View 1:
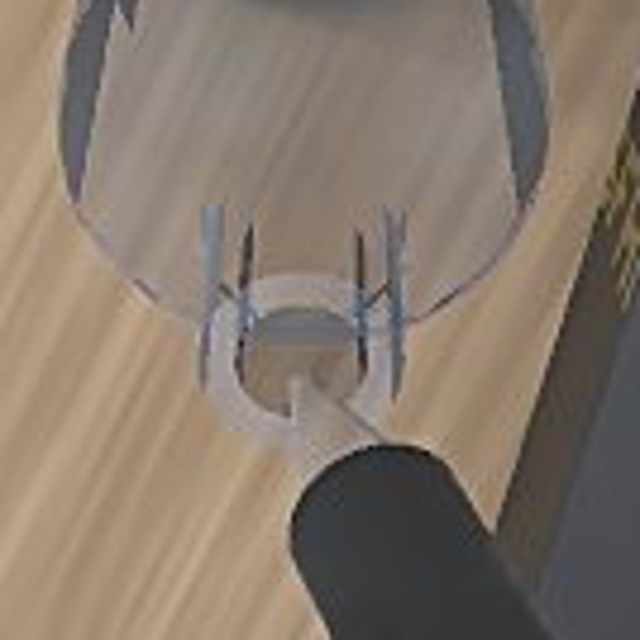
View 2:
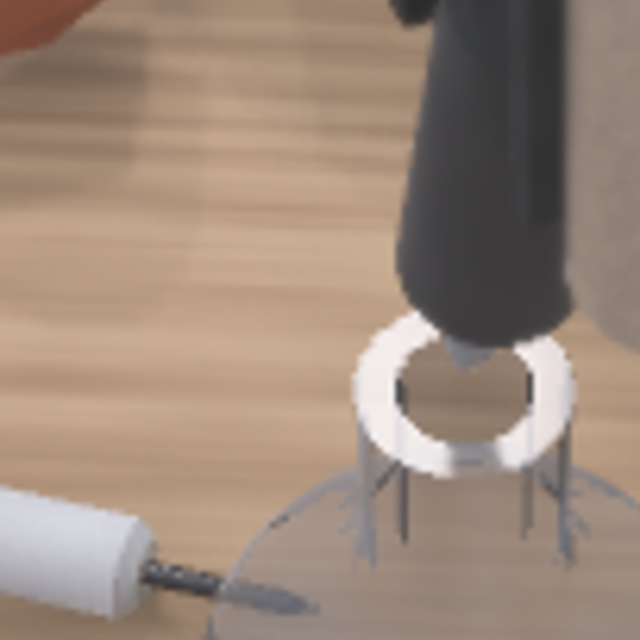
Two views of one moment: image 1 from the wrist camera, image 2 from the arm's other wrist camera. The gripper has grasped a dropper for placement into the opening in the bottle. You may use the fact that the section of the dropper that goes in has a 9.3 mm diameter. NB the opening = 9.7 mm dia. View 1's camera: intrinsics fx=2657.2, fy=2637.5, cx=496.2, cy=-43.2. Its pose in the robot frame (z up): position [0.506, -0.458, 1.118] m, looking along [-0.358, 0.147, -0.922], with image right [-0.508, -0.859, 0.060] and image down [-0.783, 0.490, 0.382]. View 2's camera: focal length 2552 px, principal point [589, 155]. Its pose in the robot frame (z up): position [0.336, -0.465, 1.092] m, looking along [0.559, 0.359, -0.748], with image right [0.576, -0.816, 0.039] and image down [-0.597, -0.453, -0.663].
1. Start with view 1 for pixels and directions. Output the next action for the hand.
Swing the dropper's back end 17 degrees left, pivoting on its tip. Then slide it straight in.

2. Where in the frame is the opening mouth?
[301, 362]

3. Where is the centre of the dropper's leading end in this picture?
[300, 385]

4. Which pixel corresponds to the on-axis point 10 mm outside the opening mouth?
[300, 436]

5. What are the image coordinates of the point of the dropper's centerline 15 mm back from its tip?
[364, 500]

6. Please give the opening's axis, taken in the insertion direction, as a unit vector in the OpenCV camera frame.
[-0.06, -0.38, 0.92]

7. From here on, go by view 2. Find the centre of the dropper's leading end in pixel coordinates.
[466, 357]

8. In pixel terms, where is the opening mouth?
[464, 387]

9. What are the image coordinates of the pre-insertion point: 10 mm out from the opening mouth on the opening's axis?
[465, 299]

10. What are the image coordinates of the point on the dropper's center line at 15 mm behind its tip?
[488, 273]

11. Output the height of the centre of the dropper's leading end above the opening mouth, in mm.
3.4

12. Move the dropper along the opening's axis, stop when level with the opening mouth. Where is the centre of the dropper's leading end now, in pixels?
[466, 387]

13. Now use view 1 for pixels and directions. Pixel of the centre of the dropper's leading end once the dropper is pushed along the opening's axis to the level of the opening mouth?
[300, 360]

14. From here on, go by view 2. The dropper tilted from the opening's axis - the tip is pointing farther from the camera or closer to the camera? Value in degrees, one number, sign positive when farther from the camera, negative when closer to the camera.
+16
